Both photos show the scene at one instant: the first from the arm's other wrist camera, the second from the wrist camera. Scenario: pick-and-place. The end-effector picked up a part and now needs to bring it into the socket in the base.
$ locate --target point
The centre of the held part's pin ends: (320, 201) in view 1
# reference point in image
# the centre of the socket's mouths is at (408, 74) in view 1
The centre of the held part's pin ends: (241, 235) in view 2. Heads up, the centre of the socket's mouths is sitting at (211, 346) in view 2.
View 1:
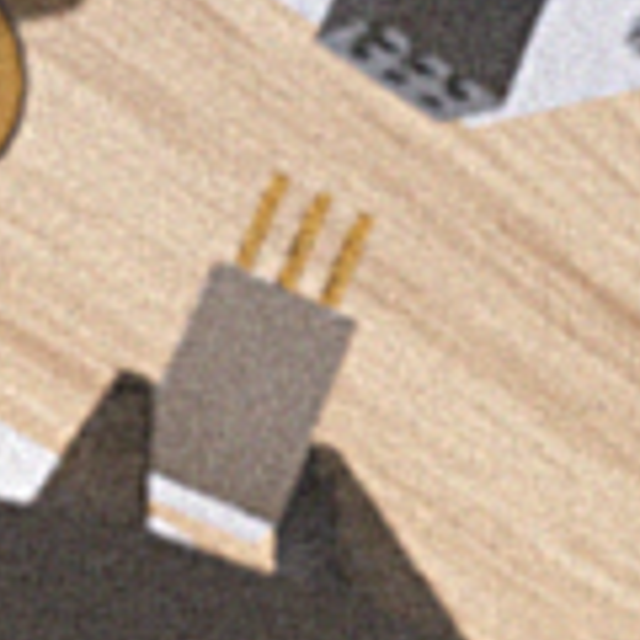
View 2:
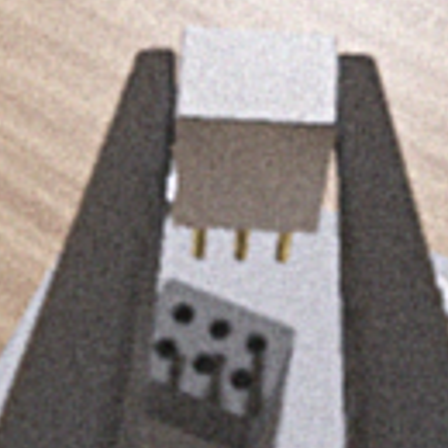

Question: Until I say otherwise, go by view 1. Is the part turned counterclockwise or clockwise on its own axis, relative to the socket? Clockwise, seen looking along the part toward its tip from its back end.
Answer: counterclockwise
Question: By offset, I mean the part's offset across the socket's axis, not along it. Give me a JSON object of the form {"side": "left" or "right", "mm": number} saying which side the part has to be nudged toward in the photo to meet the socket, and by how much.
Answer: {"side": "right", "mm": 2.4}
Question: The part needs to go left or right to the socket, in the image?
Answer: Right
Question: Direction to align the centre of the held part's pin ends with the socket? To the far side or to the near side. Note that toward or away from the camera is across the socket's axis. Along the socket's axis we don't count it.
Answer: near side
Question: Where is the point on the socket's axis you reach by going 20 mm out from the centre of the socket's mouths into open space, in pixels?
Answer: (308, 314)
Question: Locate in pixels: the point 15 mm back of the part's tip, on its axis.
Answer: (245, 380)
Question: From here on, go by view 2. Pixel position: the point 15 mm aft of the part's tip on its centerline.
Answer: (251, 145)
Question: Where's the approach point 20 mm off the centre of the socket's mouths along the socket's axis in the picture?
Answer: (221, 241)
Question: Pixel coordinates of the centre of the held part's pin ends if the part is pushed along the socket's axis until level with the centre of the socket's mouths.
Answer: (235, 286)
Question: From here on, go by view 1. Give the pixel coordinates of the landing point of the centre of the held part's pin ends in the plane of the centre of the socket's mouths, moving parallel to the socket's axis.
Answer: (368, 88)
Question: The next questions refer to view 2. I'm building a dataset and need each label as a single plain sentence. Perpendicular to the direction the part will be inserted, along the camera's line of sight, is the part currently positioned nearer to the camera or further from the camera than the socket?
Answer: It is positioned further from the camera.
